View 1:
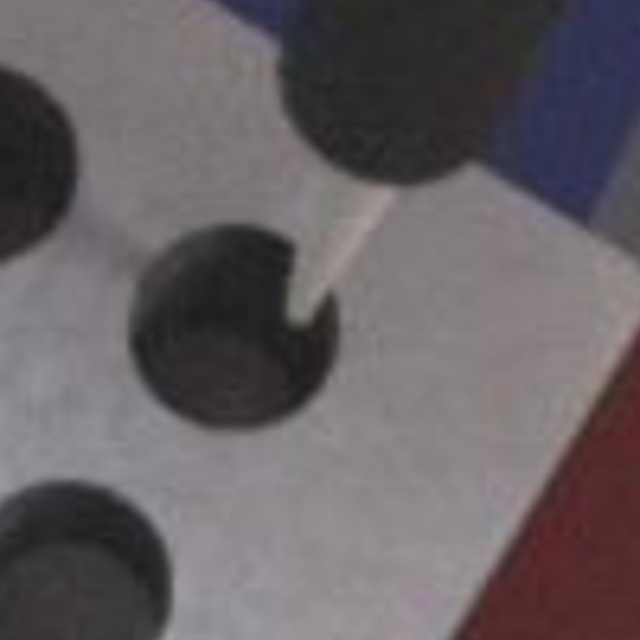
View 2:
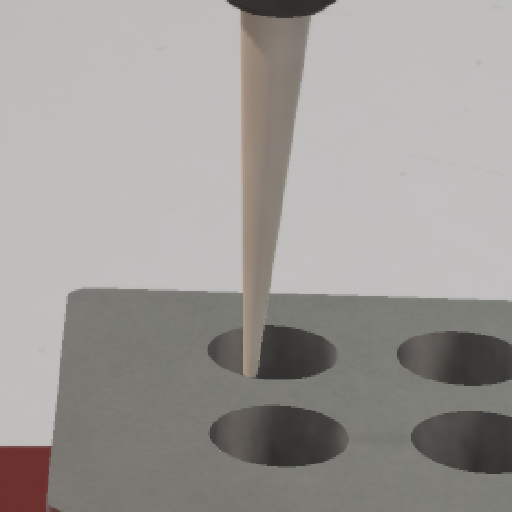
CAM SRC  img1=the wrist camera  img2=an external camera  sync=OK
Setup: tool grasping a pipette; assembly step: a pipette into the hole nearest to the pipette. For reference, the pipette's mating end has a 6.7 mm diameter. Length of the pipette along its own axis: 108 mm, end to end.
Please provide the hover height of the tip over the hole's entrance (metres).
0.0074
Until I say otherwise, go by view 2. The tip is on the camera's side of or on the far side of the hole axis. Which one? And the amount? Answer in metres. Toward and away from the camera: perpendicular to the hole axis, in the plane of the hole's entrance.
0.0018 m to the camera's side
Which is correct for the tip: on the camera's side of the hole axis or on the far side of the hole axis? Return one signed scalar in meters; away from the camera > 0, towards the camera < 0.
-0.0018
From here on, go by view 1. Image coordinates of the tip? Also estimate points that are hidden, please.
(297, 312)
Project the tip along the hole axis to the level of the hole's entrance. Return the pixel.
(289, 333)
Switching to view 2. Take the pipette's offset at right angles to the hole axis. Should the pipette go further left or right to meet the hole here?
right
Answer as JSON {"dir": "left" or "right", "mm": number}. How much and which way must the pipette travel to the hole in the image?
{"dir": "right", "mm": 3.1}
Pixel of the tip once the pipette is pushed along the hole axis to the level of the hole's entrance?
(247, 441)
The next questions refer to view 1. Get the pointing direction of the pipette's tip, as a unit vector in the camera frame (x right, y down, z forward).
[-0.05, 0.45, 0.89]
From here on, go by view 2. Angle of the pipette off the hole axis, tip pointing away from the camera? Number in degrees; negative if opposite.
7
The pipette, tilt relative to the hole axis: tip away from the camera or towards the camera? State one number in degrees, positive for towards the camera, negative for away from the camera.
-7
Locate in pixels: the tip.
(250, 373)
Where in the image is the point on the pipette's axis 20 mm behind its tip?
(263, 191)
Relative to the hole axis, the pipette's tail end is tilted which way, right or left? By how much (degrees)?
1° right
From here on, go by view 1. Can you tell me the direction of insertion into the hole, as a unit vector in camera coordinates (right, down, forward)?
[0.00, 0.36, 0.93]
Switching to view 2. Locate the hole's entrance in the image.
(279, 435)
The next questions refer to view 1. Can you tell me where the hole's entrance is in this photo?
(234, 327)
